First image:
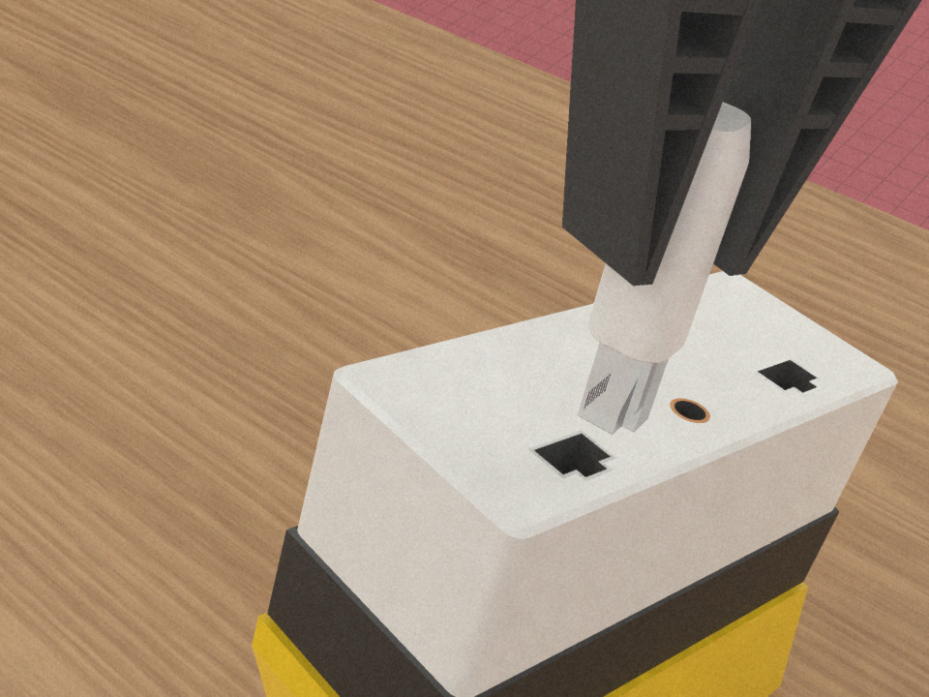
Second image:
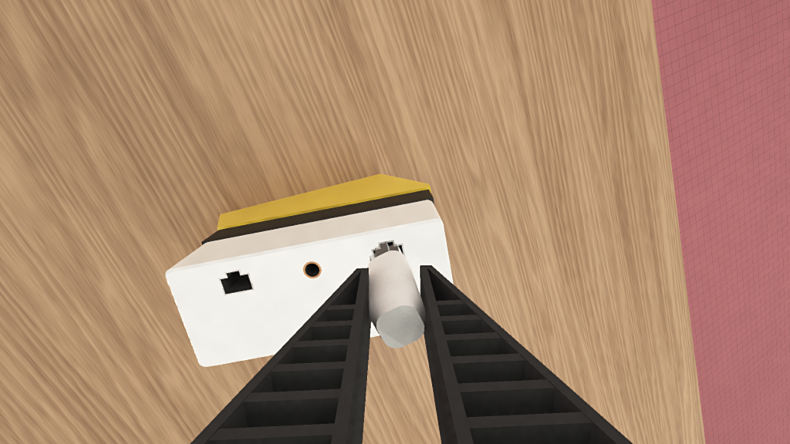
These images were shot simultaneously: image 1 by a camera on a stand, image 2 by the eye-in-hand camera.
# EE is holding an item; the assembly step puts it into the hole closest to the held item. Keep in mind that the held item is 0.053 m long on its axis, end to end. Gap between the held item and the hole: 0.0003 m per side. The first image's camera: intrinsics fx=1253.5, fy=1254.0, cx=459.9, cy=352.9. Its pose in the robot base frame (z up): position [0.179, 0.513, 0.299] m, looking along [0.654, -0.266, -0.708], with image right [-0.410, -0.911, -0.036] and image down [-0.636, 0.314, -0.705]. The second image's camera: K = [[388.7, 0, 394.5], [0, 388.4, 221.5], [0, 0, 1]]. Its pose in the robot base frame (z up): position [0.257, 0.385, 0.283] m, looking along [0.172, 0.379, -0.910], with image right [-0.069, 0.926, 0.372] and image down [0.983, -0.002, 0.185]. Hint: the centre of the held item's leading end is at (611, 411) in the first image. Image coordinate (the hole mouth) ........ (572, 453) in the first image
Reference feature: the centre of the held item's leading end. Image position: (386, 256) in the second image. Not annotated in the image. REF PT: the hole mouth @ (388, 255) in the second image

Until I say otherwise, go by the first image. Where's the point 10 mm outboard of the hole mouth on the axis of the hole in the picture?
(589, 405)

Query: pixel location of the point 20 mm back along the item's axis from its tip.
(644, 308)

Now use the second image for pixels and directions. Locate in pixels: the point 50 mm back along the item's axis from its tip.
(399, 321)

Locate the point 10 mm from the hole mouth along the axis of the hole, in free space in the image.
(389, 264)

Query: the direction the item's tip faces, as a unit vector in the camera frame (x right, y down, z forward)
[-0.09, -0.26, 0.96]

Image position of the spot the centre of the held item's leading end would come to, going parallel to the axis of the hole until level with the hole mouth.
(386, 246)

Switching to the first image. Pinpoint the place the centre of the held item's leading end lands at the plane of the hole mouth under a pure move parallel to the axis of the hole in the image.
(590, 467)

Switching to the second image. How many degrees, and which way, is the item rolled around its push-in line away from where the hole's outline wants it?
15° counterclockwise.

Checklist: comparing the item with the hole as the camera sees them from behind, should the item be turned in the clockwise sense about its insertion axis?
Yes

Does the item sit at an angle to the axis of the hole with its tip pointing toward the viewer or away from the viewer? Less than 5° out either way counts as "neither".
neither

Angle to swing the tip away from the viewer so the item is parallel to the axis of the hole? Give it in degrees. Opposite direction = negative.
-1

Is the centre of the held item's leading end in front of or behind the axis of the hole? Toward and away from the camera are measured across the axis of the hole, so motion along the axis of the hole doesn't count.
In front

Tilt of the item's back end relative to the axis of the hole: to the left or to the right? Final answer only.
Right
